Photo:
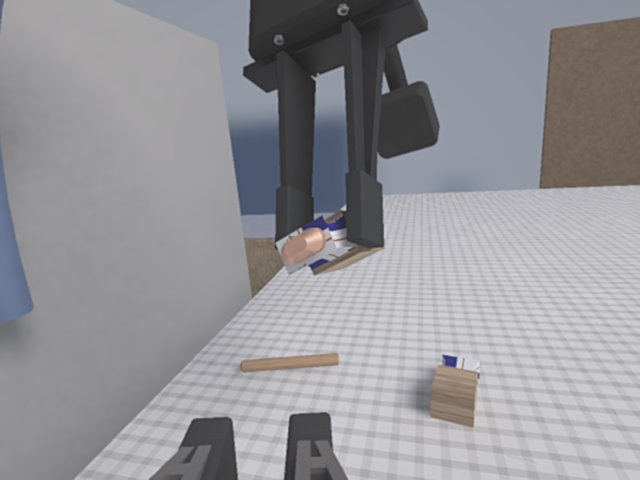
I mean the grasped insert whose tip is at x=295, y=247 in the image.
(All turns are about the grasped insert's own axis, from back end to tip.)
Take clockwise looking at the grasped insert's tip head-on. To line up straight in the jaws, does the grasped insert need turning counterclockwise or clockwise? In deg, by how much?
clockwise, 19.5°
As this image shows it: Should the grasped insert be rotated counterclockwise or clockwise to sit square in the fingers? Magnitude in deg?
clockwise, 19.5°
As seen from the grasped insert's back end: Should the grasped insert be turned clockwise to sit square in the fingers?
no
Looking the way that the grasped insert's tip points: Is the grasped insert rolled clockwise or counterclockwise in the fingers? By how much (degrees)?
clockwise, 19.5°
